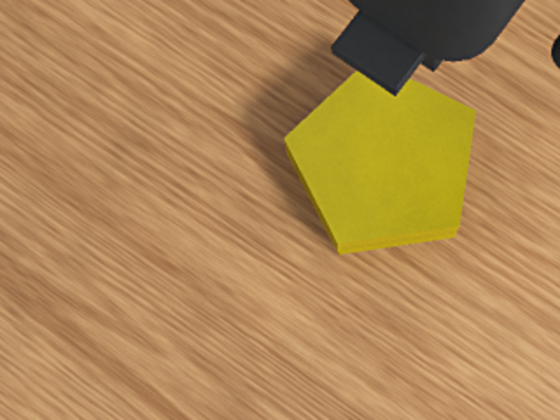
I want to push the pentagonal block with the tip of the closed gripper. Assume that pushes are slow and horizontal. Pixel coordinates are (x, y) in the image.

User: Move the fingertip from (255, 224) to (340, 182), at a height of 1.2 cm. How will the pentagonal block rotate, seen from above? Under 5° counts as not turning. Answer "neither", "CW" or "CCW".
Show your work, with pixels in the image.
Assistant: In the image, it goes mostly right.
The center of mass is at (384, 162).
The push's line passes through the center of mass.
Pushing right, through the center of mass, slides it with almost no turn.
Answer: neither
